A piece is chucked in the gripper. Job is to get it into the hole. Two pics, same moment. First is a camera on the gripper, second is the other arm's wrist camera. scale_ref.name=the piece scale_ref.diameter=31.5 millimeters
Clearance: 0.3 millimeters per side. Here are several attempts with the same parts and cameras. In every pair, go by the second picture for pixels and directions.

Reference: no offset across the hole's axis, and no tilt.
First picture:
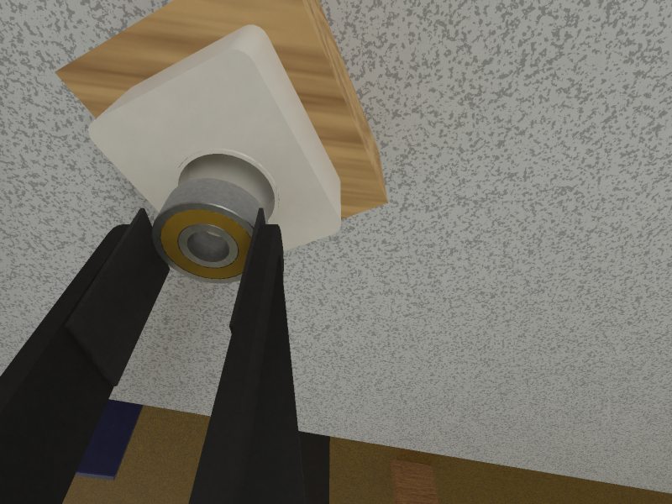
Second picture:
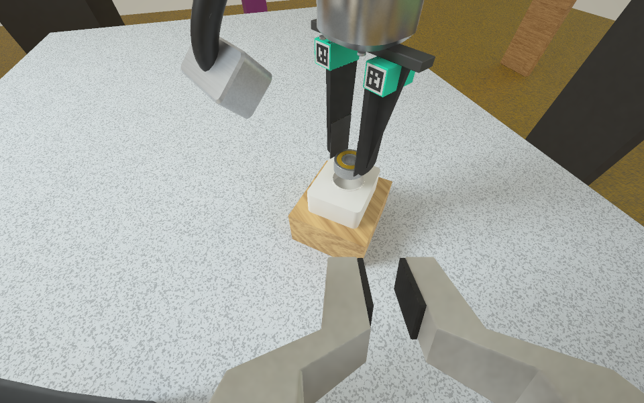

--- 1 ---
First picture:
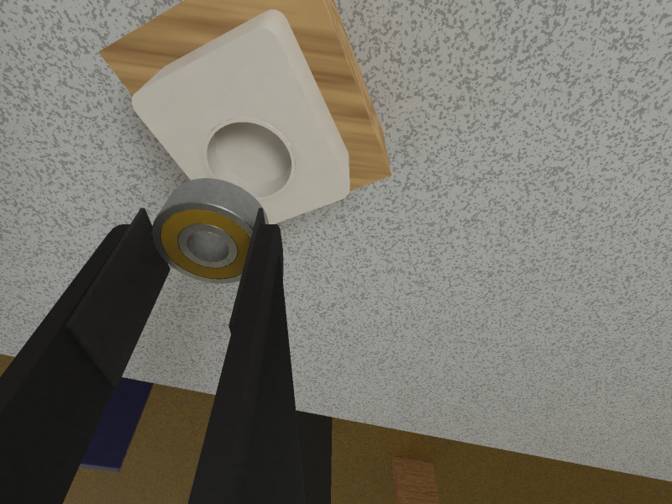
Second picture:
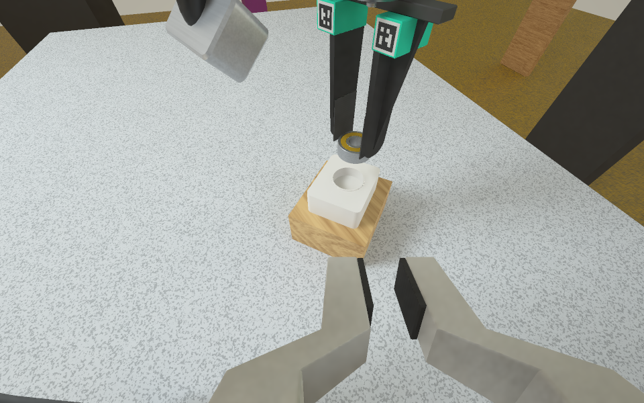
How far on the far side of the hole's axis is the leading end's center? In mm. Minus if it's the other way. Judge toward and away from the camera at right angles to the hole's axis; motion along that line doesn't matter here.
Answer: -2
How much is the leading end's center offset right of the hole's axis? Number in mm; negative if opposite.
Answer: 3
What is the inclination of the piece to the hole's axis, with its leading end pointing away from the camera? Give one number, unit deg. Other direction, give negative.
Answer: 1.0
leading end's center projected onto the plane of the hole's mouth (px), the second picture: (350, 179)
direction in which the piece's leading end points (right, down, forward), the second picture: [-0.01, 0.62, 0.79]

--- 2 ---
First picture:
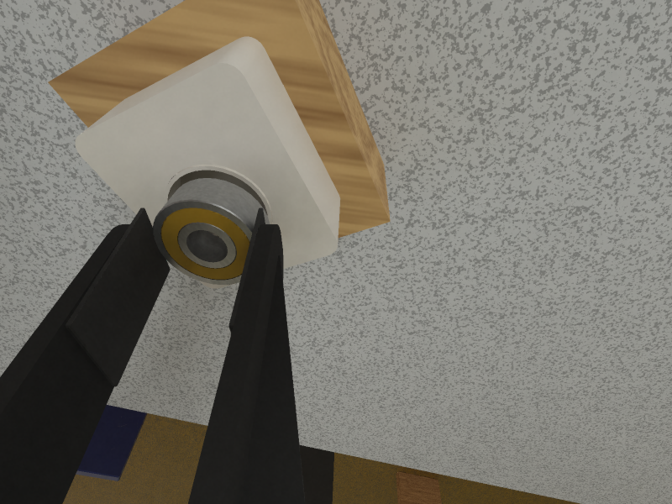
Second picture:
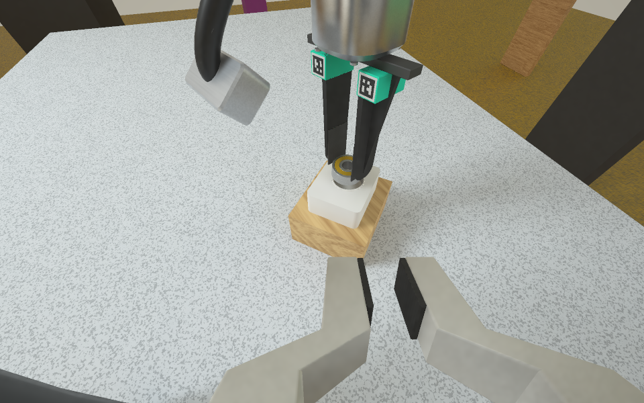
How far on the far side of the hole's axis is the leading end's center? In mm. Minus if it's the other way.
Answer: 1
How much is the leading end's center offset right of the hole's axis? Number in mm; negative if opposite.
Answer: -2
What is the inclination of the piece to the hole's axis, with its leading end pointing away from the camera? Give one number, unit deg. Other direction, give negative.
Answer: 3.3
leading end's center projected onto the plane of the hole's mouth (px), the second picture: (346, 177)
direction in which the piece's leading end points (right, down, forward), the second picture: [-0.01, 0.59, 0.81]

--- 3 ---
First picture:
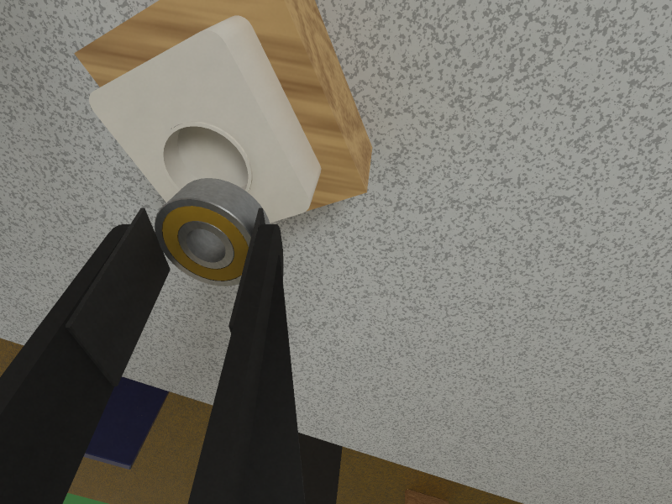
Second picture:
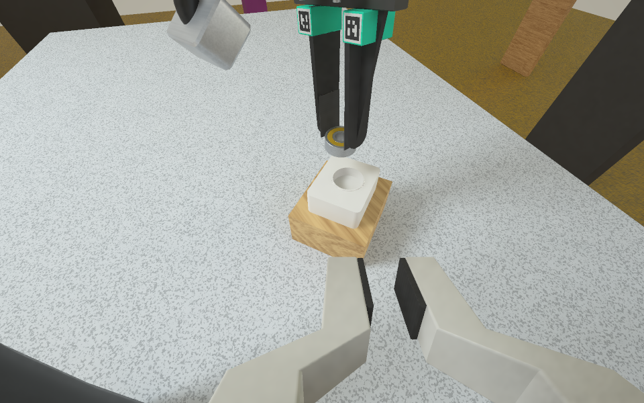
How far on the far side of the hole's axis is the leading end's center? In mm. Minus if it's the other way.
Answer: 13
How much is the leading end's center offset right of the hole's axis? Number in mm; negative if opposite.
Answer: -11
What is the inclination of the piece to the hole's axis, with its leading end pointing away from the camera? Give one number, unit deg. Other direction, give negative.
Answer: 4.1
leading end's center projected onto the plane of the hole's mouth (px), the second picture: (338, 168)
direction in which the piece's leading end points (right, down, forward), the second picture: [-0.01, 0.57, 0.82]

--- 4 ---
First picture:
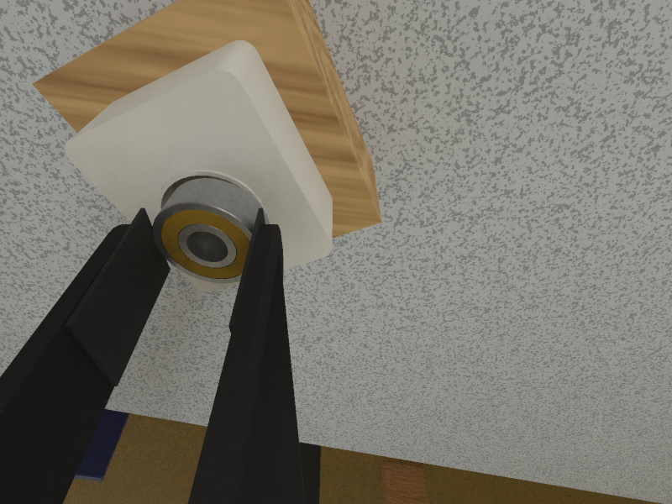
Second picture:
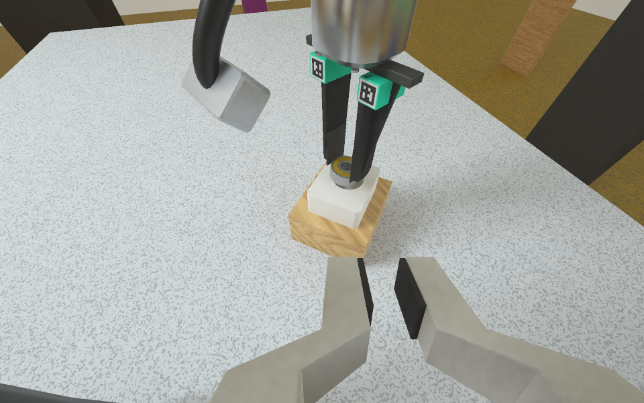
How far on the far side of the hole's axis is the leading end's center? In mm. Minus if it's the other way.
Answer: 1
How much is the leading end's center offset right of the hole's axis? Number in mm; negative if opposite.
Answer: -4
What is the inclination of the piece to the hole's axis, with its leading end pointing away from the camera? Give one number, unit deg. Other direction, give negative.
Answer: 3.0
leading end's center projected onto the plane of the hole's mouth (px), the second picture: (344, 177)
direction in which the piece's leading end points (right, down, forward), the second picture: [-0.06, 0.58, 0.81]
